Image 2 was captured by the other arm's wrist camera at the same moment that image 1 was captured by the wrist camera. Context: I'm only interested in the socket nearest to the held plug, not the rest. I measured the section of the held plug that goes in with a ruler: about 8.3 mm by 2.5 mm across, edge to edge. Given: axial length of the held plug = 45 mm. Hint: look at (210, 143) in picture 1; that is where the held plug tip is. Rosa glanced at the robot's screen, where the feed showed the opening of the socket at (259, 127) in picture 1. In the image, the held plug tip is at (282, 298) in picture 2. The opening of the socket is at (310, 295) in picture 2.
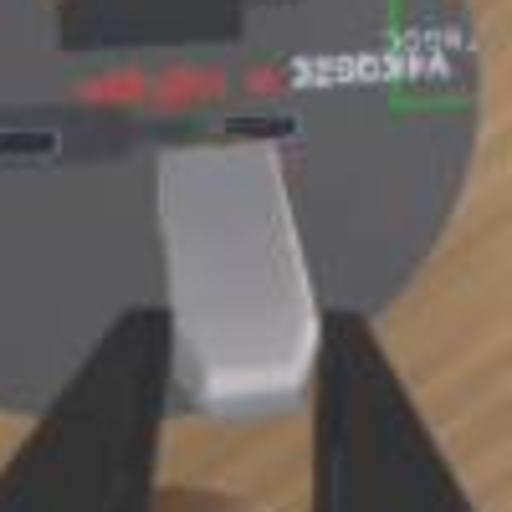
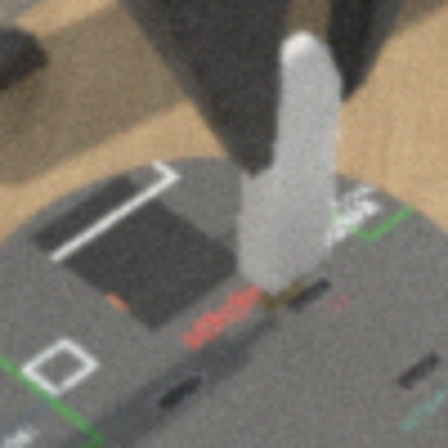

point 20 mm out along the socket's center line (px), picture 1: (281, 216)
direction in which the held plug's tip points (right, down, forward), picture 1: [-0.14, -0.41, 0.90]
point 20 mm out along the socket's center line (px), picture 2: (316, 196)
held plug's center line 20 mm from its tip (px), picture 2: (287, 197)
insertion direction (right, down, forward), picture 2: [-0.03, 0.64, 0.77]
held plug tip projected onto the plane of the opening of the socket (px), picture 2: (281, 314)
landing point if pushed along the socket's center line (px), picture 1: (208, 128)
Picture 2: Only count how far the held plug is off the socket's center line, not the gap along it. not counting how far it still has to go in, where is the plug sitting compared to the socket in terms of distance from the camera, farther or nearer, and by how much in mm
nearer, 4.3 mm
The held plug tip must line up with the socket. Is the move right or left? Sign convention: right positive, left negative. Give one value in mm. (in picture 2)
4.1
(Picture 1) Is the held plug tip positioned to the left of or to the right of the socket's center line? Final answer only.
left
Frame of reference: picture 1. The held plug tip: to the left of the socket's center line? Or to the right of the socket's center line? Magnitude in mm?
5.8 mm left
